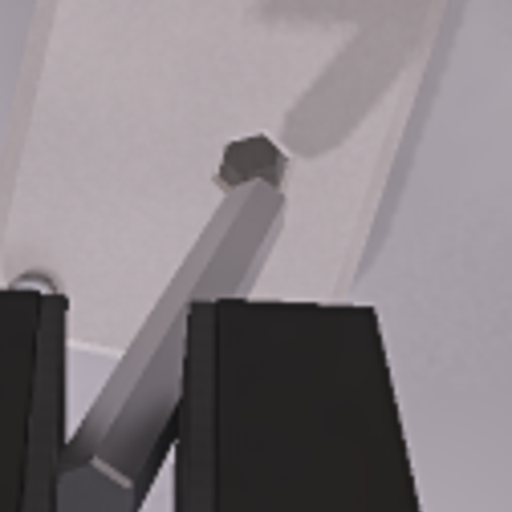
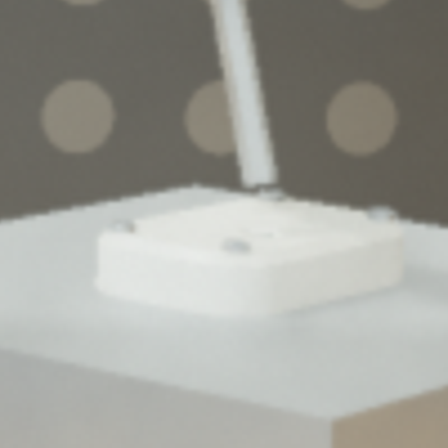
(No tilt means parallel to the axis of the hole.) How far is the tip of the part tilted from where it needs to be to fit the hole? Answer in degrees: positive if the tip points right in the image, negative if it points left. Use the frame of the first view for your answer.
+13°

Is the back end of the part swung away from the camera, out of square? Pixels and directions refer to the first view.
No

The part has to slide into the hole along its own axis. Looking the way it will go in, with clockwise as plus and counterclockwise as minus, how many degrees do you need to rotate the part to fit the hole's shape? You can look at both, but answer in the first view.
+11°
